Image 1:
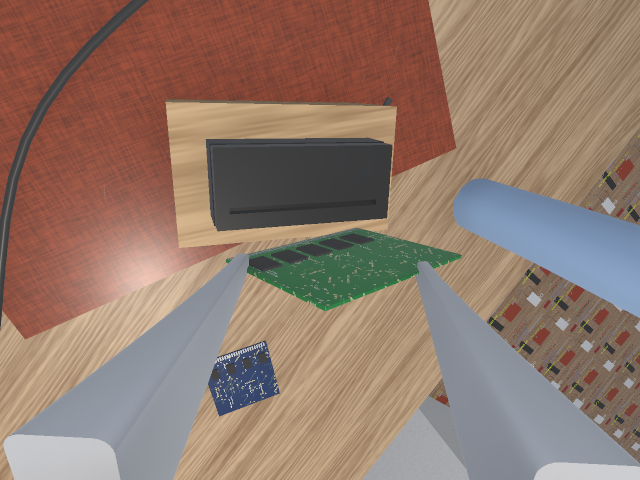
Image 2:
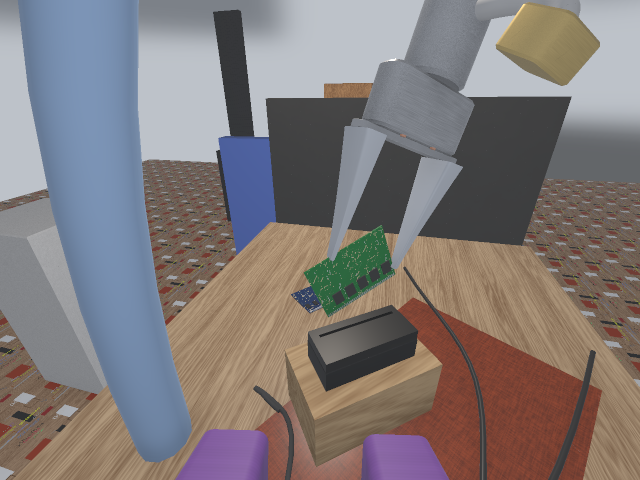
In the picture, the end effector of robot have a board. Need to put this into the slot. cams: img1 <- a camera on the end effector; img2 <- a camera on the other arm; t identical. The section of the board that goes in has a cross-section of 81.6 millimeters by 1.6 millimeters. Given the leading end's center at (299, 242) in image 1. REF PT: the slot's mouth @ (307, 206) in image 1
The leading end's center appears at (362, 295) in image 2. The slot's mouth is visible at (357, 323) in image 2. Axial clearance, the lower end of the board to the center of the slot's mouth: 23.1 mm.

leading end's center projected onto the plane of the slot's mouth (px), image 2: (361, 313)
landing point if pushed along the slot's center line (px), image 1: (287, 229)
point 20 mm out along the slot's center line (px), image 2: (358, 307)
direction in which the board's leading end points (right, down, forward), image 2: [0.33, 0.73, 0.60]
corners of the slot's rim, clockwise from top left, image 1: (230, 208), (375, 199), (375, 205), (230, 214)
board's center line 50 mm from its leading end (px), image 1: (373, 268)

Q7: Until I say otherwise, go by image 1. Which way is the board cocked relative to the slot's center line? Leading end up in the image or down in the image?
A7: down

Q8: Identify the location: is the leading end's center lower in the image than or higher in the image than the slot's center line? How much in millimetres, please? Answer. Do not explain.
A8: lower, 12 mm

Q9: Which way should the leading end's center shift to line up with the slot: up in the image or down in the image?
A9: up

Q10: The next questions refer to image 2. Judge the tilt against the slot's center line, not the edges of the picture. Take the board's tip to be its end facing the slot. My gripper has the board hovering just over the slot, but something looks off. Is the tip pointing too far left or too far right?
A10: Too far right.

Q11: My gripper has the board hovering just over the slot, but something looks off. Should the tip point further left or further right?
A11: Further left.
